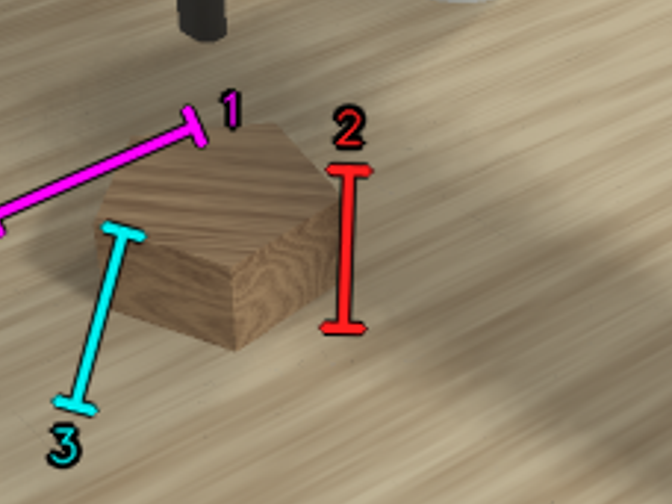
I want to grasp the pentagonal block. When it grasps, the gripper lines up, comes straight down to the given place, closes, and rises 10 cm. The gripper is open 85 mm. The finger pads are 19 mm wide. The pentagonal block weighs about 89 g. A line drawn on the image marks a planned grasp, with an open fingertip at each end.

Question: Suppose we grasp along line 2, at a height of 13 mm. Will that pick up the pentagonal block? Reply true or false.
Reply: false
